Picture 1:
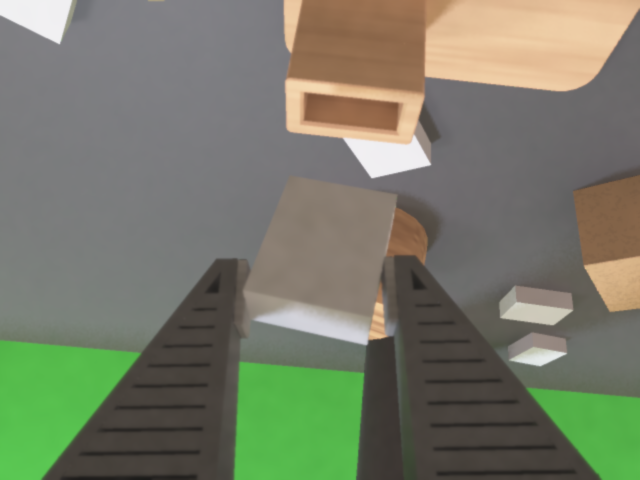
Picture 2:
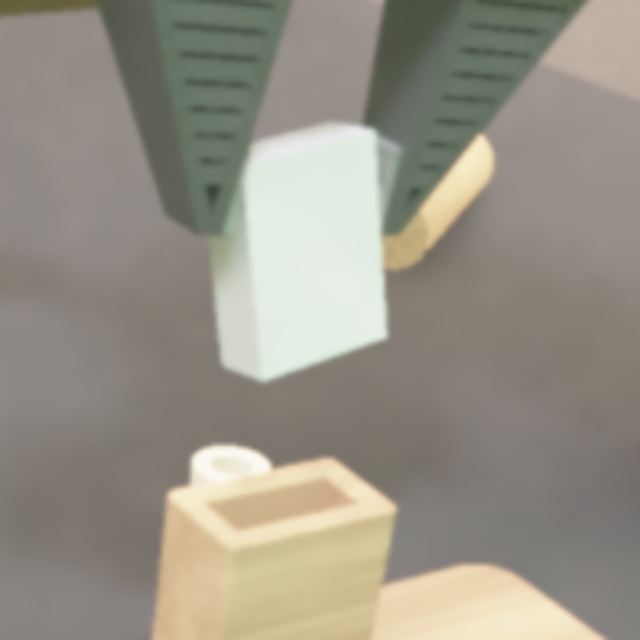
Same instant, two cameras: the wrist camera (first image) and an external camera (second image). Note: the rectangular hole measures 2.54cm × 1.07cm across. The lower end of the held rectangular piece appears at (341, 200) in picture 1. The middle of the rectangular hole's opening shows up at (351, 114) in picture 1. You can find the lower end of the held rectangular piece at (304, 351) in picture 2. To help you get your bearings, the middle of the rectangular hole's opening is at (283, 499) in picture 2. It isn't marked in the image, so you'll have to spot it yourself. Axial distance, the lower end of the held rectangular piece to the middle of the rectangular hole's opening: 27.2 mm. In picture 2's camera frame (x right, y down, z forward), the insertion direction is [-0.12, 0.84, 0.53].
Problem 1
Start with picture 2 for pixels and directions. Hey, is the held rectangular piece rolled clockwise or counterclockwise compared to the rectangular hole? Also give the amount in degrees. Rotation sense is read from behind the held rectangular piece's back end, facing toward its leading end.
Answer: 3° counterclockwise

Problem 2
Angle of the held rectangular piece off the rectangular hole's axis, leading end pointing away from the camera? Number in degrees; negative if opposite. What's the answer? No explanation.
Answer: -3

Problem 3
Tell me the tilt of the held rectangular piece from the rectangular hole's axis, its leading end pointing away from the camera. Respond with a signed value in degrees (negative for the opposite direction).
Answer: -3

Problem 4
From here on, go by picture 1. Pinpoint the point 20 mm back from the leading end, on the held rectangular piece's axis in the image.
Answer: (321, 266)

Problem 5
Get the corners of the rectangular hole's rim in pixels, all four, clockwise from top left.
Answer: (303, 94), (403, 105), (396, 133), (303, 123)

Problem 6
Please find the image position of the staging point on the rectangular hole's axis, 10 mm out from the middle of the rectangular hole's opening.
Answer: (348, 144)

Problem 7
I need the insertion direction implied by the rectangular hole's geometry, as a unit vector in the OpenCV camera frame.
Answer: [0.11, -0.86, 0.49]

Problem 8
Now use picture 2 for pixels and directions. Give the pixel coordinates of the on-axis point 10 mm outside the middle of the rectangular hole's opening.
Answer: (291, 446)

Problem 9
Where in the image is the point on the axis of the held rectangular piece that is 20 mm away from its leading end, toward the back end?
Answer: (295, 228)

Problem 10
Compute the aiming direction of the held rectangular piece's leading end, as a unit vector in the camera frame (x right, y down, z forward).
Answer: [0.09, 0.87, 0.48]

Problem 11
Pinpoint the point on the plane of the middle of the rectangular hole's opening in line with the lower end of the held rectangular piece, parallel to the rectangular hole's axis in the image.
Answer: (283, 499)

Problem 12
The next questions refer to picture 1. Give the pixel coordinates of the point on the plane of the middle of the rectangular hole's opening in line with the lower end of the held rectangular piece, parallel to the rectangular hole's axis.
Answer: (351, 114)
